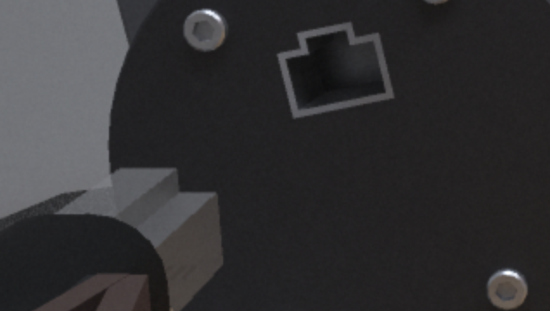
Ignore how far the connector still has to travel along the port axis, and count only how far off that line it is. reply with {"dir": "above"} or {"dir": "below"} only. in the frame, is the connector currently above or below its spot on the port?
{"dir": "below"}
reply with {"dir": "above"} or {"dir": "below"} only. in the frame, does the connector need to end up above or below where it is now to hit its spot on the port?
{"dir": "above"}
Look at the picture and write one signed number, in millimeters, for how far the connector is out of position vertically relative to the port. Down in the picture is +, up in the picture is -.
+3.3 mm
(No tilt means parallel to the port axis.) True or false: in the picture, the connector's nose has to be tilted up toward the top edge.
False
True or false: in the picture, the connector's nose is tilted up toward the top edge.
True
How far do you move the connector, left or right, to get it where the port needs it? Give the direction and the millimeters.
1.1 mm right
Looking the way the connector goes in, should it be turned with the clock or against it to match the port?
Against it
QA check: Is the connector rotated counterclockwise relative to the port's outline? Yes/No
No
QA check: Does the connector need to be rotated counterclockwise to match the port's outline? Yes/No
Yes
